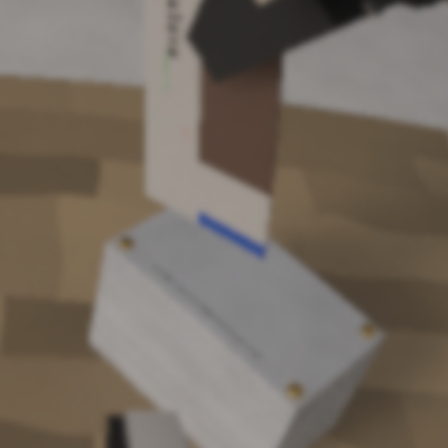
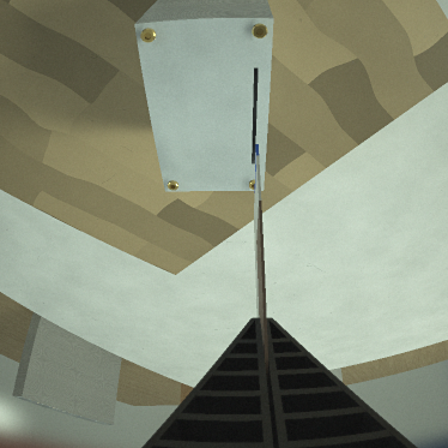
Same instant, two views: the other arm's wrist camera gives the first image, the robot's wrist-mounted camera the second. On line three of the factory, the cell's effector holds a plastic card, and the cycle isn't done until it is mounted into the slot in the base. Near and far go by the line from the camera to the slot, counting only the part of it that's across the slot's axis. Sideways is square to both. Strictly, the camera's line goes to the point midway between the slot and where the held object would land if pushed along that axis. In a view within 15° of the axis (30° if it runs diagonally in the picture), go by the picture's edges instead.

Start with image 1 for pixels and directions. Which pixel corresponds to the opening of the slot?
(206, 310)
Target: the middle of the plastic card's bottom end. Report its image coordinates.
(202, 224)
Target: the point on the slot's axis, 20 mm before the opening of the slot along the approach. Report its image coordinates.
(218, 273)
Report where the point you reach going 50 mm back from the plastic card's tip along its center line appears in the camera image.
(208, 96)
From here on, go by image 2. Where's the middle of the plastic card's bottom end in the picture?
(255, 186)
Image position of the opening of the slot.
(254, 120)
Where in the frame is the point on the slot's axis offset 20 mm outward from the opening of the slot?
(256, 144)
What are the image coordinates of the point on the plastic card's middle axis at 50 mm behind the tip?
(260, 301)
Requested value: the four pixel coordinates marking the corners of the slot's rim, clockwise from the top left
(254, 68), (258, 68), (255, 163), (251, 163)
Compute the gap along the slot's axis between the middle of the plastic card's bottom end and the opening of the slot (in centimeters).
3.42 cm
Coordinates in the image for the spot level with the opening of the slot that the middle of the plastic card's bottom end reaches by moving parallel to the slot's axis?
(253, 139)
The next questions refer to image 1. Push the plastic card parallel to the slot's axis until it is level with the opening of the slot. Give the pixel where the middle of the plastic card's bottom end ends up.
(184, 290)
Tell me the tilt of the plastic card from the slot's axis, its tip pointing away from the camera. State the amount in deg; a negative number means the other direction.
-5.6
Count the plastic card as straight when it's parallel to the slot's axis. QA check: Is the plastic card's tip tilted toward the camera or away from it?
The tip is tilted 5.6° toward the camera.
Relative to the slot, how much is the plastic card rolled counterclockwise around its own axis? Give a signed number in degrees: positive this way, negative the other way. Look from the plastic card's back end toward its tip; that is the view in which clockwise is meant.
1.0
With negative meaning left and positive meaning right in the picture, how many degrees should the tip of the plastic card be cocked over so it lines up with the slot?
-10.0°
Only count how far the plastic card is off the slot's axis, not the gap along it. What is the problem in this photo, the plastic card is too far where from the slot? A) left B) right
A
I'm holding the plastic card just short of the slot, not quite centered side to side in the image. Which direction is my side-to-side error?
Leftward.
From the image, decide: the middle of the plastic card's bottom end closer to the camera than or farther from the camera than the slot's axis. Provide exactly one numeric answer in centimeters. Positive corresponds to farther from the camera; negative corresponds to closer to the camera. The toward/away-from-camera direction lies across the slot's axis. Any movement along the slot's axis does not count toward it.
0.64
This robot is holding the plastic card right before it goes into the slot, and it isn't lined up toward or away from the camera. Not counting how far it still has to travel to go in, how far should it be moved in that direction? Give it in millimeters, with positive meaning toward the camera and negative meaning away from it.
+6.4 mm
